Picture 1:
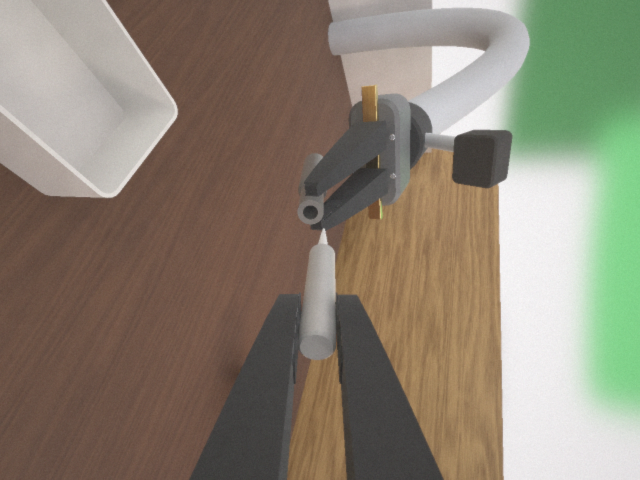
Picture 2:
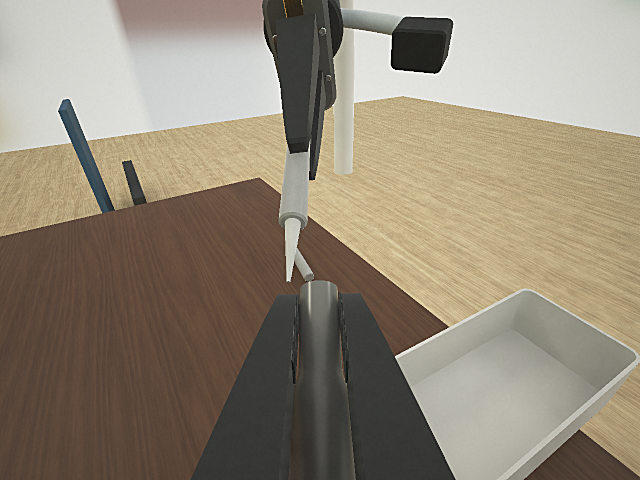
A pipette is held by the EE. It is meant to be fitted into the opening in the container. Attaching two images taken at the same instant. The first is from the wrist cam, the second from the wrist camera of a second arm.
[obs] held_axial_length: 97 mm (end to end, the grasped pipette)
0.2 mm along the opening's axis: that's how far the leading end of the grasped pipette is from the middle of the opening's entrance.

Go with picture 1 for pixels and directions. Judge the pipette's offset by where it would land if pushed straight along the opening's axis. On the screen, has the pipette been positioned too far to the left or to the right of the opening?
It has been positioned too far to the right.
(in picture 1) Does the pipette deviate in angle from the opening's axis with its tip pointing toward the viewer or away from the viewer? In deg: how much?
Away, 0.9°
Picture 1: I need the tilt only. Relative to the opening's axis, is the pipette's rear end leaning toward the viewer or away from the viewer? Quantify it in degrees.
Toward, 0.9°
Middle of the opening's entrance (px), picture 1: (310,212)
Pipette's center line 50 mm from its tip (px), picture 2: (294,194)
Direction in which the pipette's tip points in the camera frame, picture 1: [0.04, -0.44, 0.90]
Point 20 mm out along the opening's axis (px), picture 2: (318,250)
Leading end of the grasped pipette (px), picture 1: (323,229)
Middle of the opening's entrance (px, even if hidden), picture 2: (318,289)
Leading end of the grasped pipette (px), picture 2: (288,282)
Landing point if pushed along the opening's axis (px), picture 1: (323,229)
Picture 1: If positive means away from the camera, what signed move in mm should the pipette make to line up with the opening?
-11 mm
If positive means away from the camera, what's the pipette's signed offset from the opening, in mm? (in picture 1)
+11 mm
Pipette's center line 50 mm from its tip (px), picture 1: (321,273)
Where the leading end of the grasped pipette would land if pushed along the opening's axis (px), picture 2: (288,282)
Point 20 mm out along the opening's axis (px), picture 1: (309,226)
